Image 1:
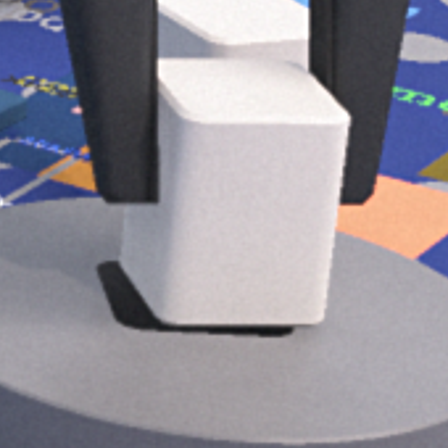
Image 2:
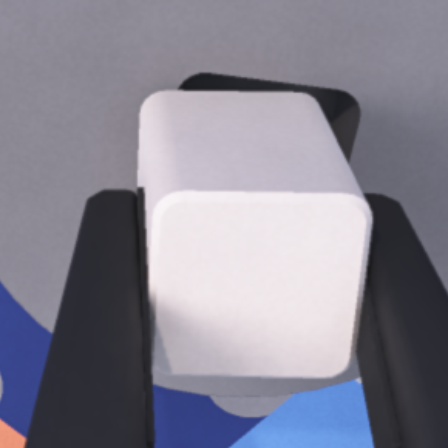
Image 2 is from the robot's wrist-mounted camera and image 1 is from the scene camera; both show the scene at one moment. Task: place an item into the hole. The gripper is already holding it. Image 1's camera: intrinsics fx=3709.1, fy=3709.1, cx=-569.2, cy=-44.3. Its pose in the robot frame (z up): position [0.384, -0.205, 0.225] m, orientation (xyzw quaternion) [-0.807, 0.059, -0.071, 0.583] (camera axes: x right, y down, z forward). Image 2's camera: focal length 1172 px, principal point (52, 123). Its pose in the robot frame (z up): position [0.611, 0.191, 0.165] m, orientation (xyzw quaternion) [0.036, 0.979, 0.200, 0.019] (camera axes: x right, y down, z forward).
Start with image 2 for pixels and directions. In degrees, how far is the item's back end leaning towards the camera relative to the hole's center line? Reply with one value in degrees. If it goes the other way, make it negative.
0

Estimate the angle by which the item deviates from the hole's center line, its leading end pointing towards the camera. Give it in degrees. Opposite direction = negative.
0

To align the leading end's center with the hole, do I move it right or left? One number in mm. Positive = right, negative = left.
4.2

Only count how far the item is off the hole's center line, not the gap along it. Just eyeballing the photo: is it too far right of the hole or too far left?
It's too far left.

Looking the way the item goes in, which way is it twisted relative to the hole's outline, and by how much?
Counterclockwise, 7°

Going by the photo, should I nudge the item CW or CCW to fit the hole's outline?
Nudge it 7° CW.
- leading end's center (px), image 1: (219, 294)
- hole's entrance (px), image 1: (193, 298)
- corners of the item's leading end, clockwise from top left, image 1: (120, 263), (271, 264), (321, 327), (164, 327)
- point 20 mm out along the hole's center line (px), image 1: (208, 170)
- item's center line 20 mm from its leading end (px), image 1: (234, 167)
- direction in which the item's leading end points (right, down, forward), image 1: [-0.04, 0.95, 0.31]
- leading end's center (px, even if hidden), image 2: (225, 171)
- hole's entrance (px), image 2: (255, 165)
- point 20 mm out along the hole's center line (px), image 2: (277, 234)
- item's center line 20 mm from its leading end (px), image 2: (243, 239)
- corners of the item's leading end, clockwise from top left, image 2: (146, 93), (315, 96), (300, 244), (140, 241)
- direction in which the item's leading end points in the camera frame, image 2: [0.02, -0.39, 0.92]
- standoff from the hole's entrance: 0.1 mm
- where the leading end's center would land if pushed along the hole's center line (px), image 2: (225, 170)
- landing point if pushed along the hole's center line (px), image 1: (219, 295)
